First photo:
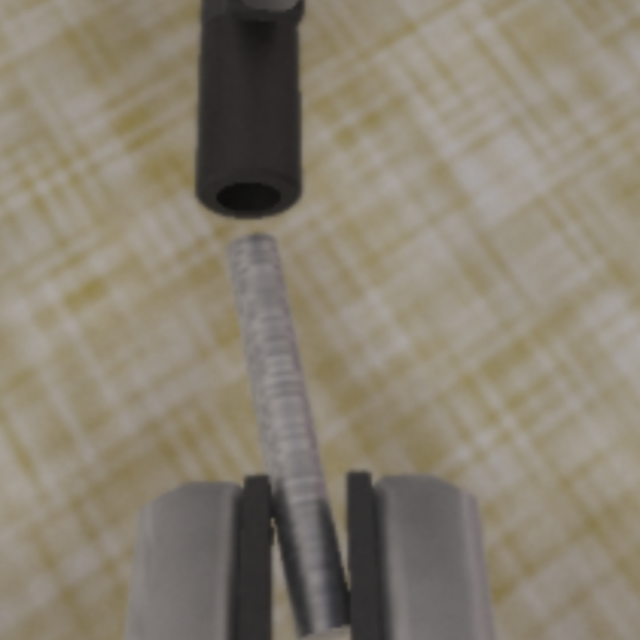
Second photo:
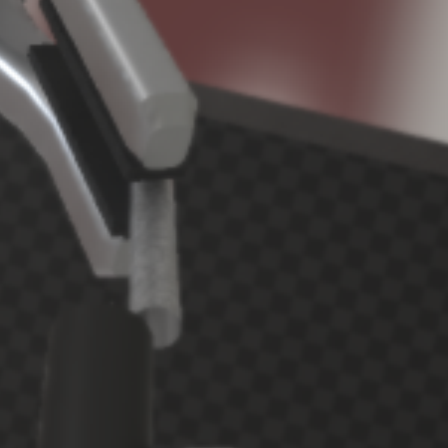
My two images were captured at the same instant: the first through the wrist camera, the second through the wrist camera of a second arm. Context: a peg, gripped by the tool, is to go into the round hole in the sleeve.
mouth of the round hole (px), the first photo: (248, 197)
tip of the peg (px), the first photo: (251, 245)
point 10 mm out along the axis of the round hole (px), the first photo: (247, 324)
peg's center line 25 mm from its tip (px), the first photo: (316, 587)
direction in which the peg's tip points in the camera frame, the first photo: [-0.21, -0.79, 0.58]
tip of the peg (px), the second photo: (155, 327)
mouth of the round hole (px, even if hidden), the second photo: (101, 336)
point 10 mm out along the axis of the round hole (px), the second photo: (107, 245)
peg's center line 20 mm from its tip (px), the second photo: (151, 193)
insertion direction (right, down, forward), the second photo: [-0.05, 0.51, -0.86]
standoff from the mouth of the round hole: 1.9 mm
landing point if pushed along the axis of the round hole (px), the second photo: (155, 346)
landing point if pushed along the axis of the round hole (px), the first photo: (251, 222)

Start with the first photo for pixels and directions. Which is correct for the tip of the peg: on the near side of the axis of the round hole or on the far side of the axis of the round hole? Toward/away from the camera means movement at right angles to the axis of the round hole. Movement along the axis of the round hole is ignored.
far side

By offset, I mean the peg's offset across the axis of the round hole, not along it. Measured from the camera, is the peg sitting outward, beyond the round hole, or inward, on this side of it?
Outward

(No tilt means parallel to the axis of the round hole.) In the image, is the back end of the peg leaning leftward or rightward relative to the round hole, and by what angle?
Rightward, 10°

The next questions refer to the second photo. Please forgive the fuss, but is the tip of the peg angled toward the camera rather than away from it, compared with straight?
Yes

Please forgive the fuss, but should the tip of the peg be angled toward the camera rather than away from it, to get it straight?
No
